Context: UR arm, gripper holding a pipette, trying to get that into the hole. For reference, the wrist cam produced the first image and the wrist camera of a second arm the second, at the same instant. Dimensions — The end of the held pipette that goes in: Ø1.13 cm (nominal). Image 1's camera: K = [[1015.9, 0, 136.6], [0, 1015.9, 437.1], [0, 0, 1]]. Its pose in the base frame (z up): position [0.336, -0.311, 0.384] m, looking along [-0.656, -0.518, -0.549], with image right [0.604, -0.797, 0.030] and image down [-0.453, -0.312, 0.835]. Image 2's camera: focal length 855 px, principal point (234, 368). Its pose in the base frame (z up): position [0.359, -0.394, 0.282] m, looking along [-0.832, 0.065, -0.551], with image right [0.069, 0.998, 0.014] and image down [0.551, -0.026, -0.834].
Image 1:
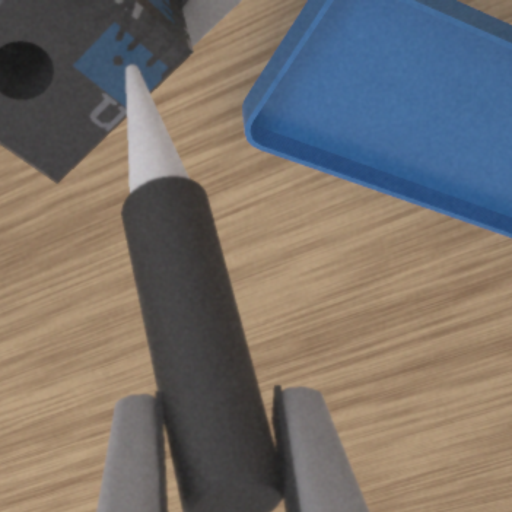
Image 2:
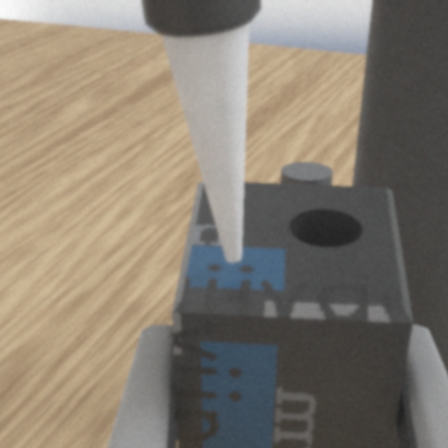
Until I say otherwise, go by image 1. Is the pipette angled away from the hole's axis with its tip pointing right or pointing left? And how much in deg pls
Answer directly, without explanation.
left, 2°
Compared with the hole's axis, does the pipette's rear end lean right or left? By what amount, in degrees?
right, 2°
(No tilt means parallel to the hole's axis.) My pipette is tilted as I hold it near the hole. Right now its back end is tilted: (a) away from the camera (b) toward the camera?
a
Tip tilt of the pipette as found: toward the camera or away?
As found, the tip is tilted 7° toward the camera.
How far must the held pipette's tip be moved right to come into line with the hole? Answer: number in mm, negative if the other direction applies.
-20
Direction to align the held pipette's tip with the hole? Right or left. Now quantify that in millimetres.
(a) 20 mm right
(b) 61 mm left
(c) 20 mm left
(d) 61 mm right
c
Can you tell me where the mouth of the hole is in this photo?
(21, 71)
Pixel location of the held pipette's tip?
(131, 70)
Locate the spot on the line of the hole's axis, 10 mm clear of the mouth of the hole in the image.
(23, 102)
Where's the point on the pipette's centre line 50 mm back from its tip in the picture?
(181, 279)
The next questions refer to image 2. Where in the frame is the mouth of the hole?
(325, 227)
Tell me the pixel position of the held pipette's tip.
(233, 258)
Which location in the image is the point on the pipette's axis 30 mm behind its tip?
(207, 52)
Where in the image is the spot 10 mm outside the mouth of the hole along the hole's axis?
(330, 171)
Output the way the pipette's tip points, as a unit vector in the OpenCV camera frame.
[0.11, 0.80, 0.59]
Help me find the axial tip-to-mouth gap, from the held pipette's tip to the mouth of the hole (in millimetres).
3 mm
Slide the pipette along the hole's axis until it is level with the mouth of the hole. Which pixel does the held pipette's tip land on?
(233, 273)
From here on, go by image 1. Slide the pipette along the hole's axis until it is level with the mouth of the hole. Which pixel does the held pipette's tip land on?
(130, 61)
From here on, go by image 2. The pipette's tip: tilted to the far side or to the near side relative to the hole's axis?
near side
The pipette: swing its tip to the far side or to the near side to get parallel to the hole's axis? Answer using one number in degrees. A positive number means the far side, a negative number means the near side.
+3
